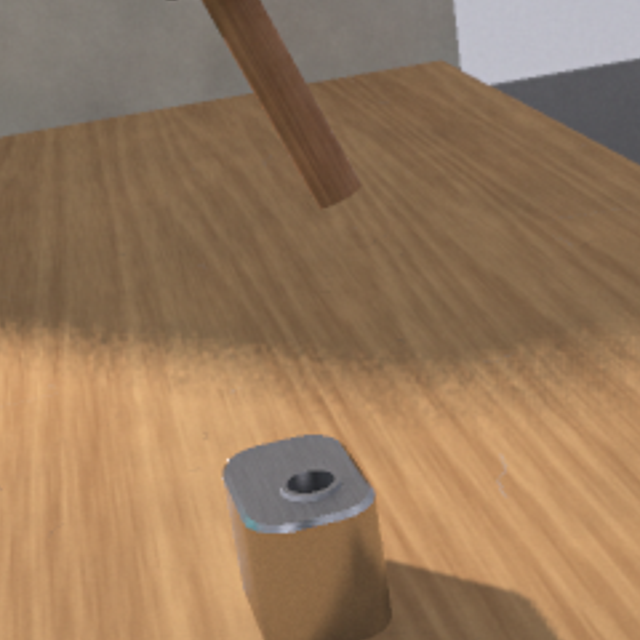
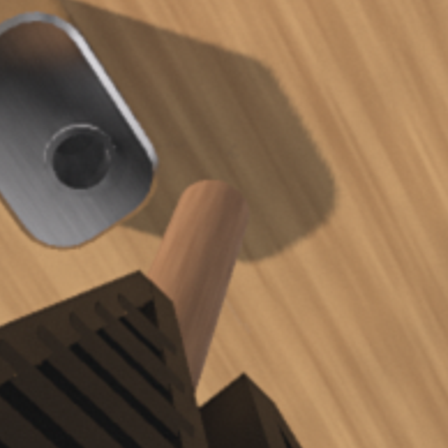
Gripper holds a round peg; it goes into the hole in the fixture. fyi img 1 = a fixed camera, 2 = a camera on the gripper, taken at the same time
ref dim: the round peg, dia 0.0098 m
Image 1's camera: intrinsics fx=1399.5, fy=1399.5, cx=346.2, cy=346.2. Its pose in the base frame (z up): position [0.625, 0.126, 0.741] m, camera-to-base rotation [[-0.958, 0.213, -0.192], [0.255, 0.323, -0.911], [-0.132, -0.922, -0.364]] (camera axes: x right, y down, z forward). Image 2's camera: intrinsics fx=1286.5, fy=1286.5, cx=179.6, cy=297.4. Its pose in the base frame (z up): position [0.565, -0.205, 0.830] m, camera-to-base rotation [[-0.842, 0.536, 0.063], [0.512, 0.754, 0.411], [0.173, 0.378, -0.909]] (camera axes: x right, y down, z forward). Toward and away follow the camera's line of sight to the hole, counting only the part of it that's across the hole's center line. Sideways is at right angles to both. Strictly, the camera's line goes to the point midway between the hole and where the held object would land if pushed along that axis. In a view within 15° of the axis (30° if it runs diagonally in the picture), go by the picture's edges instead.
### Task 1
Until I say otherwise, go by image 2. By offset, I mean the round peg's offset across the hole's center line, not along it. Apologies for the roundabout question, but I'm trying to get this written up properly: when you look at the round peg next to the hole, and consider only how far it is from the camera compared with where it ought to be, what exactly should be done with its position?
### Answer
Move it farther from the camera

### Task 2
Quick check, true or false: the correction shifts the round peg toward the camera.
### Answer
False

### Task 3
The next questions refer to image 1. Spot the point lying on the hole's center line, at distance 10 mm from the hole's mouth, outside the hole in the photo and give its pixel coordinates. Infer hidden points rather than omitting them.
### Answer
(303, 439)

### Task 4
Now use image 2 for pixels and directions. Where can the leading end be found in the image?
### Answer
(213, 213)

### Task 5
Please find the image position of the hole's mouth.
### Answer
(81, 162)

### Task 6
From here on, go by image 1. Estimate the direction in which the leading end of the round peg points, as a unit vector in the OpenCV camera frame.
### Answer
[0.48, 0.82, 0.32]

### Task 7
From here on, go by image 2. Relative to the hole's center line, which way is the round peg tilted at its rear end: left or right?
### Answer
left

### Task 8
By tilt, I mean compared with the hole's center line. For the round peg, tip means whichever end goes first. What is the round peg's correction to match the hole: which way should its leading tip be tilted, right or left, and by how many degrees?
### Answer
Left, 21 degrees

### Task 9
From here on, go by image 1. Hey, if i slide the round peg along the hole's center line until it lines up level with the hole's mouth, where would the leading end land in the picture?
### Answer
(377, 461)

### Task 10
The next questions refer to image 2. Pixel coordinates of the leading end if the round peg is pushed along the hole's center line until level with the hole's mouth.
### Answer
(147, 106)

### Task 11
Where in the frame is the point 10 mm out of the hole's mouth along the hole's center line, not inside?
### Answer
(87, 178)

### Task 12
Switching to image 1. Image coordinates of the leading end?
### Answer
(340, 195)

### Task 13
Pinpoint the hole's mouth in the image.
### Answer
(310, 481)

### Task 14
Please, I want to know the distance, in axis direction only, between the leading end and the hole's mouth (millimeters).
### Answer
59.8 mm

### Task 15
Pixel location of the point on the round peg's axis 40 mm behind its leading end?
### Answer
(240, 17)
